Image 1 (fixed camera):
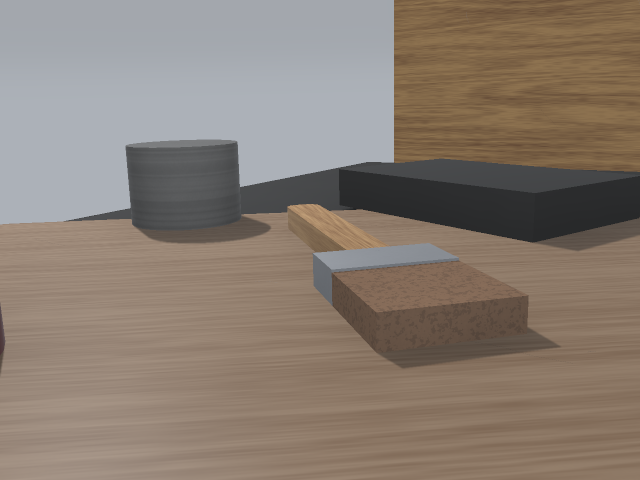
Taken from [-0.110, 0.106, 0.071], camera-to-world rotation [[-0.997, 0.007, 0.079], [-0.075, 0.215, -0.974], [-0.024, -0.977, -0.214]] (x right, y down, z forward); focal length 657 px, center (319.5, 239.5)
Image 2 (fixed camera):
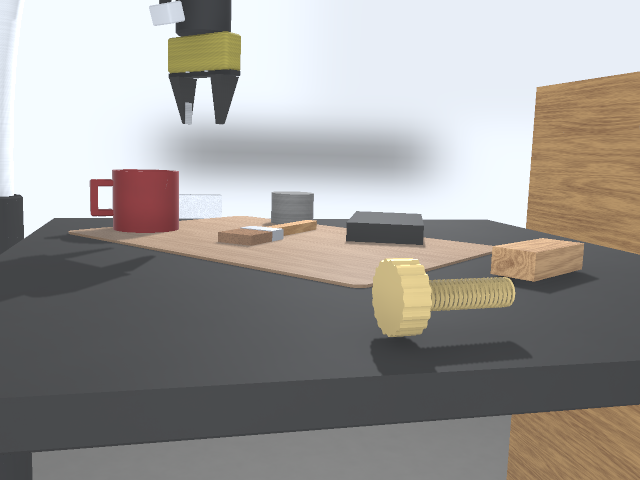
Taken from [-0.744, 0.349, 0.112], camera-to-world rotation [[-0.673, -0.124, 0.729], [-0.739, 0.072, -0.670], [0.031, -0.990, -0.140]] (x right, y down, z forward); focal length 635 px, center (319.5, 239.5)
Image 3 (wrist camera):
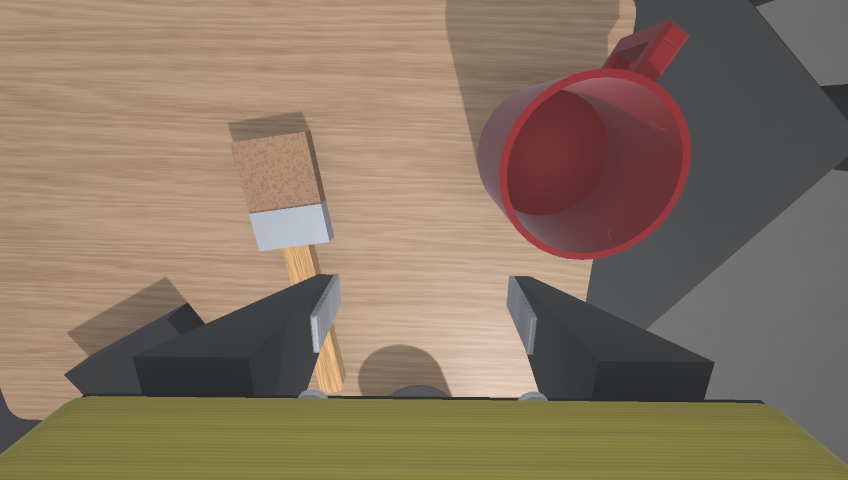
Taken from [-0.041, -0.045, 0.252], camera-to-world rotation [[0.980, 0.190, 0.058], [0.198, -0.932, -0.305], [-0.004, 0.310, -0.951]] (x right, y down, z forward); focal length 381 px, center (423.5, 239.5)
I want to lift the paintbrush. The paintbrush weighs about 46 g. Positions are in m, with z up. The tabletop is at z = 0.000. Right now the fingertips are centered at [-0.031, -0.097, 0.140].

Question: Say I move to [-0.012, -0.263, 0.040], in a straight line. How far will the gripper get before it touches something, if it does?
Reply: About 0.184 m

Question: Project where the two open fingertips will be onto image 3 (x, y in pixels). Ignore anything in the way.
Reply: [365, 441] and [442, 442]

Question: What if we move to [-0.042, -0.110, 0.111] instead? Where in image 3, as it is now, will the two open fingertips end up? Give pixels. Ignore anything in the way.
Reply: [323, 281] and [456, 282]

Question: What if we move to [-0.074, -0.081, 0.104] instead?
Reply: [256, 190] and [393, 192]
